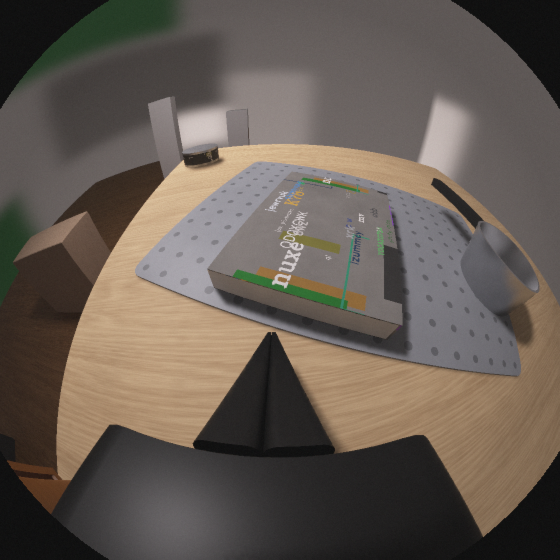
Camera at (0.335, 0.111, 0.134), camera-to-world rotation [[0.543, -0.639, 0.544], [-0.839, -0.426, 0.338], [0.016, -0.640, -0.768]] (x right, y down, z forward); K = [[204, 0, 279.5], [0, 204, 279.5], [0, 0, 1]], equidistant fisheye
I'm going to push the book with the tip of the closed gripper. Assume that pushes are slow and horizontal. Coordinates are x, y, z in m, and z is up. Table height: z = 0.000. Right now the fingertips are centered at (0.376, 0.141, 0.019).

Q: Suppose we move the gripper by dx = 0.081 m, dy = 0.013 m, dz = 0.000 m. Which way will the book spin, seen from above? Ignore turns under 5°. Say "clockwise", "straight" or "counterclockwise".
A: straight
